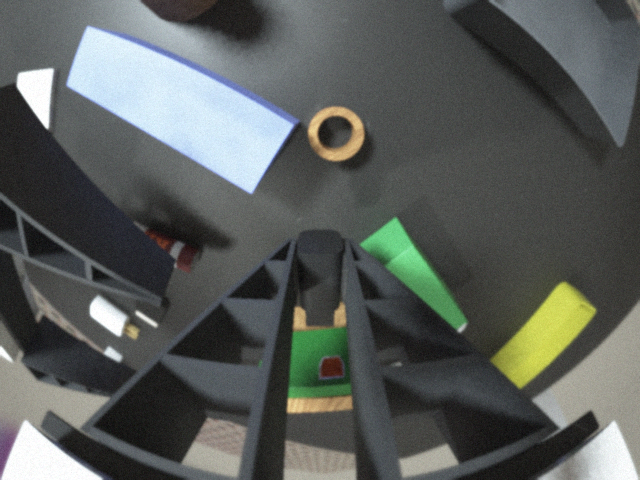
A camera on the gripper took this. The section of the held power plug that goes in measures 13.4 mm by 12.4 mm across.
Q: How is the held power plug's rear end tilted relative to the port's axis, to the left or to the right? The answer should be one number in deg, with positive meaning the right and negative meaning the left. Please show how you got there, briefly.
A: Tip at [320, 316]
30 mm back along its center line: [320, 262]
If it were straight, that would be at [308, 263]
The difference has a component of 11.5 px to the right
At about 2.56 px/mm, that's 11.5 / 2.56 = 4.5 mm
Its rear end leans asin(4.5 / 30) = 9° that way, so its tip points to the left
Answer: +9
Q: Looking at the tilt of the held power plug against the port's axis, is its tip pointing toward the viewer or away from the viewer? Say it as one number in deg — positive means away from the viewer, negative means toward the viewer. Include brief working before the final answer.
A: If it were straight, the held power plug would be seen about 44° from end-on
It's seen about 43° from end-on
Its rear end leans 44 - 43 = 1° toward the viewer, so its tip points away from the viewer
Answer: +1
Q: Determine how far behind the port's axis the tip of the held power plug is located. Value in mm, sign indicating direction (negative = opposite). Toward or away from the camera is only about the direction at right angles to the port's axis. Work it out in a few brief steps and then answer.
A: Tip at [320, 316], port at [331, 367]
Gap along the axis ≈ 43.7 mm
Pushed straight in, it lands at [331, 365]
Its miss has a component of 1.4 px away from the viewer
Scale that way ≈ 1.4 px/mm
Offset = 1.4 / 1.4 = 1.0 mm
Answer: +1.0
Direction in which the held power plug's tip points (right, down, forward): [0.00, 0.87, 0.50]
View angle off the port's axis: 32 degrees
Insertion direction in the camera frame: [0.15, 0.86, 0.49]
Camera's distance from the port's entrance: 15.3 cm
